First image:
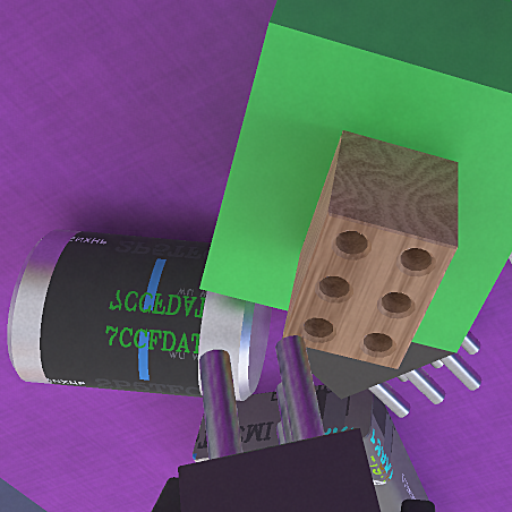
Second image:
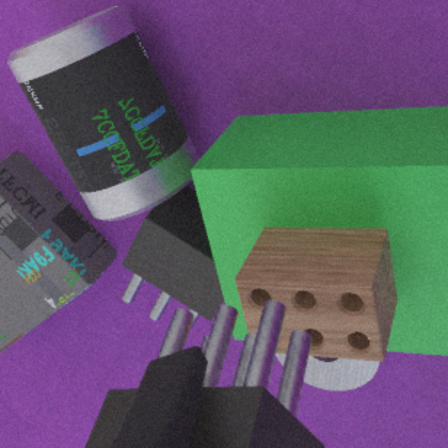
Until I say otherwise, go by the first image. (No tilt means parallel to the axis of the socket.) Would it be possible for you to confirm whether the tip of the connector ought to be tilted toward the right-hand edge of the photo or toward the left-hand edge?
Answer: It ought to be tilted toward the right-hand edge.
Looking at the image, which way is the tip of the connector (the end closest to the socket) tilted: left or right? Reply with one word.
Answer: left
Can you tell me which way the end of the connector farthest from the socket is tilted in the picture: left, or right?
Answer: Right
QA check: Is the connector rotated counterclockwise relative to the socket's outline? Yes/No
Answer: Yes
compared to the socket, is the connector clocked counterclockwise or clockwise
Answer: counterclockwise
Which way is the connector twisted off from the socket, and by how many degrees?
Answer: Counterclockwise, 13°
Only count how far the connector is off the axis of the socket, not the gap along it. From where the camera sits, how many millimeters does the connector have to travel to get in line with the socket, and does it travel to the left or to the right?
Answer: 16.3 mm, to the right
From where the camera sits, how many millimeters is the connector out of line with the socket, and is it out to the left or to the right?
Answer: 16.3 mm, to the left
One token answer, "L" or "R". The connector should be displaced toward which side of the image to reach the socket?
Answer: R
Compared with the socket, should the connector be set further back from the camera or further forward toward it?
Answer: Further forward
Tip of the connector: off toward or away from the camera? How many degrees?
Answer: Toward, 2°
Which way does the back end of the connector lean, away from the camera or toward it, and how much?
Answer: Away from the camera, 2 degrees.
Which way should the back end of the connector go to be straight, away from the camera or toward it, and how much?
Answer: Toward the camera, 2 degrees.
